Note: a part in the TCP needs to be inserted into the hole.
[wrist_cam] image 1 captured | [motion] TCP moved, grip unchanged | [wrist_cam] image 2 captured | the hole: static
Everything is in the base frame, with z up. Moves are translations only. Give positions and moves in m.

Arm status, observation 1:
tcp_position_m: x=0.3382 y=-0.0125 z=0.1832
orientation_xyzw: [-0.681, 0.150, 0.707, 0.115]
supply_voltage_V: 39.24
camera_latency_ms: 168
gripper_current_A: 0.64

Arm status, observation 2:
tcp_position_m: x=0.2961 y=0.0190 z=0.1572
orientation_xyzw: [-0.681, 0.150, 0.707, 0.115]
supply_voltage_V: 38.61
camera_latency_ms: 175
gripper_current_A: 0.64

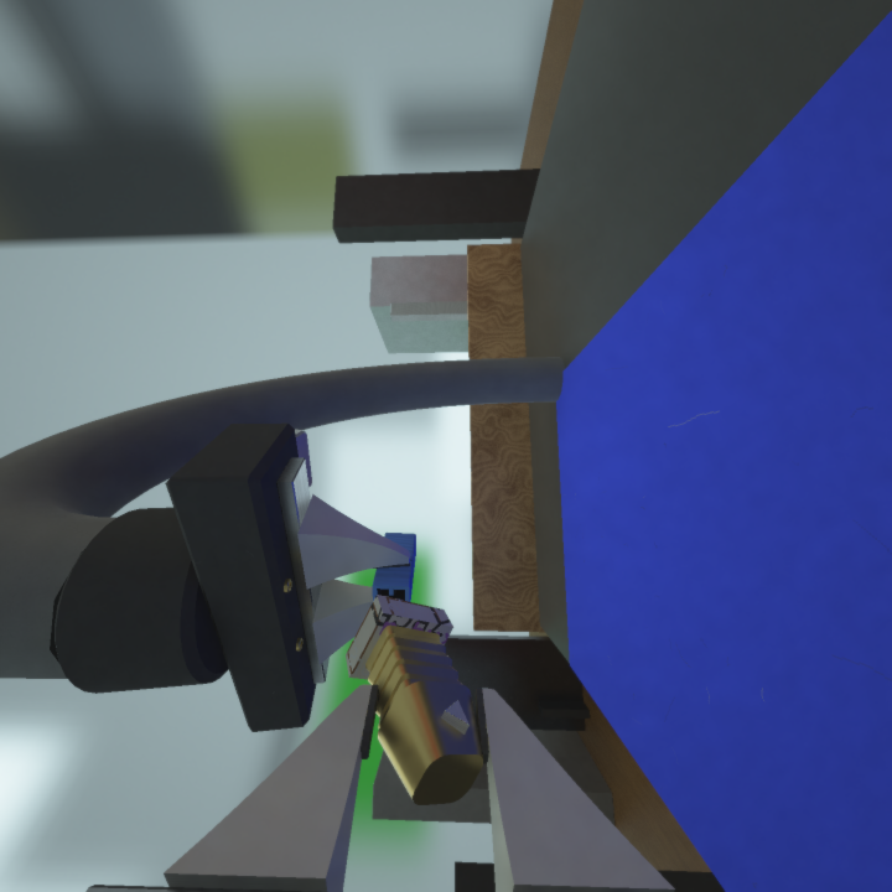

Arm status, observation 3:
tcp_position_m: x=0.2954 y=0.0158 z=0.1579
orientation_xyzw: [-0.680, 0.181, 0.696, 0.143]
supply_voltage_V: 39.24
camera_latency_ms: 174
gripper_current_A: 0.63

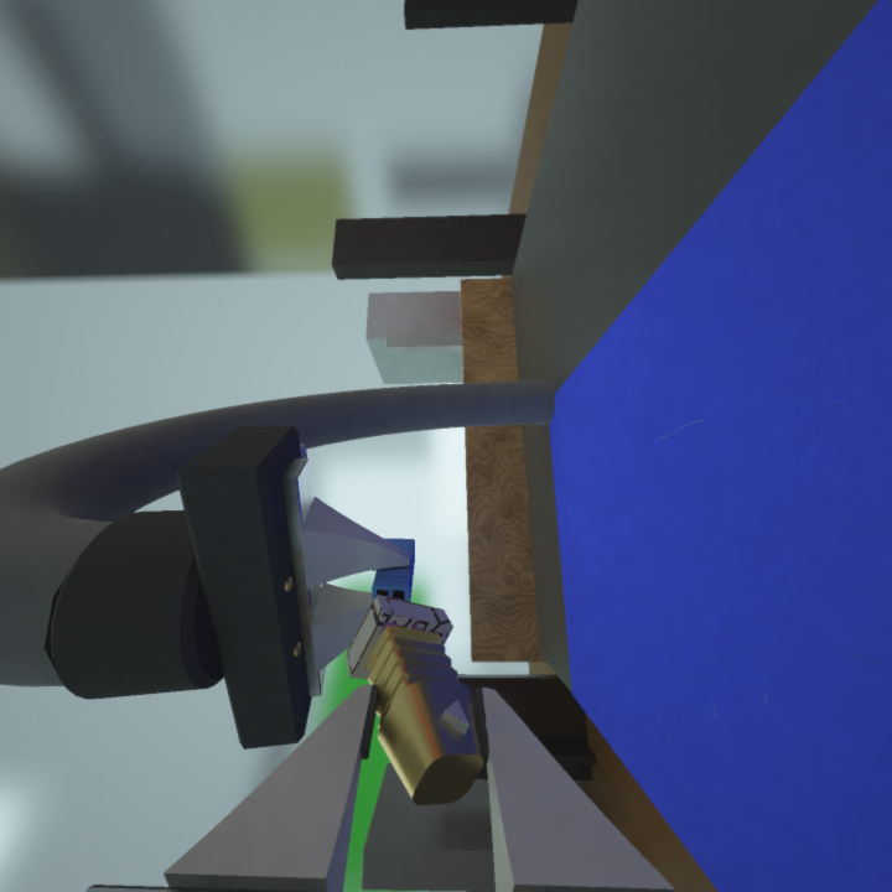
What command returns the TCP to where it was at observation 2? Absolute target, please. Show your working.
Now at x=0.2954 y=0.0158 z=0.1579
Move by x=0.0007 y=0.0032 z=-0.0007
x: 0.2954 + 0.0007 = 0.2961
y: 0.0158 + 0.0032 = 0.0190
z: 0.1579 - 0.0007 = 0.1572
Answer: x=0.2961 y=0.0190 z=0.1572
